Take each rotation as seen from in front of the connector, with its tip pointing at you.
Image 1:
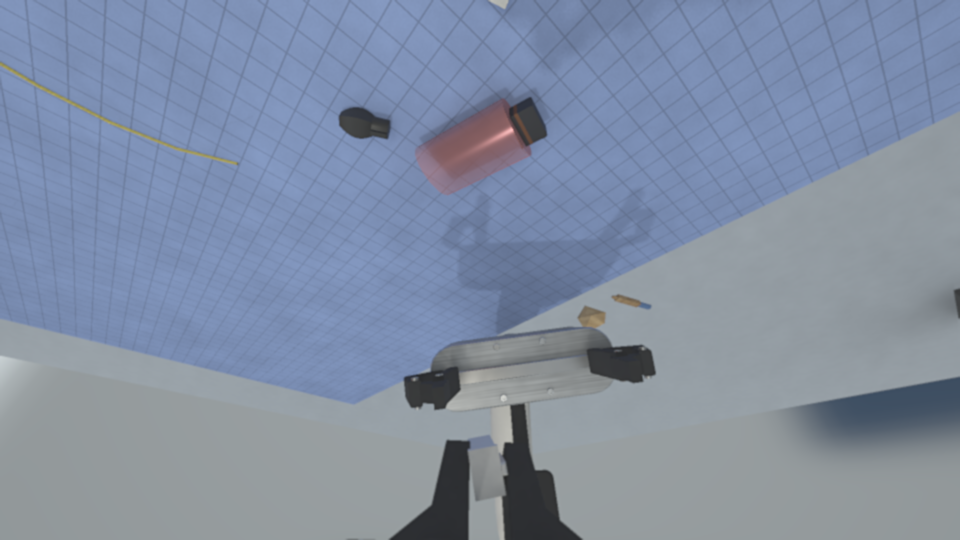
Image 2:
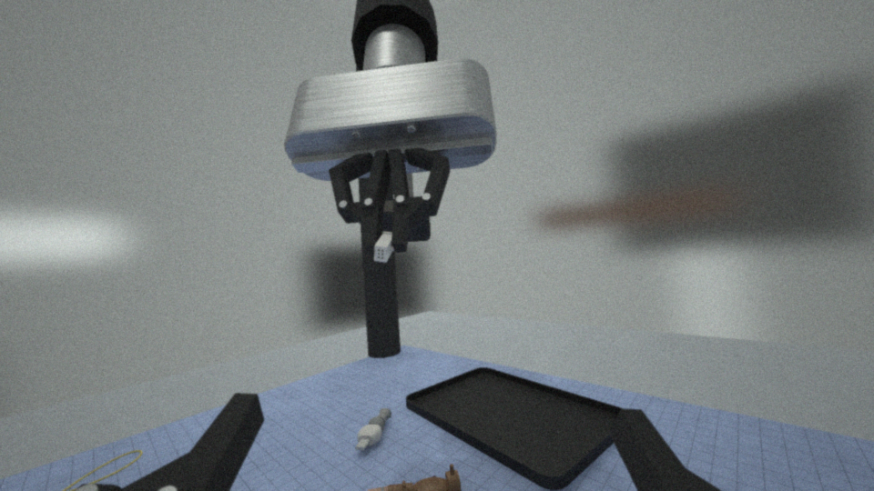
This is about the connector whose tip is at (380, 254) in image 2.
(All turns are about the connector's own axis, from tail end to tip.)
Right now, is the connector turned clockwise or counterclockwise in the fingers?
Clockwise

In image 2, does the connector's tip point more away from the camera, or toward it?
Toward

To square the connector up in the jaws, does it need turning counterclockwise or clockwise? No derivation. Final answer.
Counterclockwise
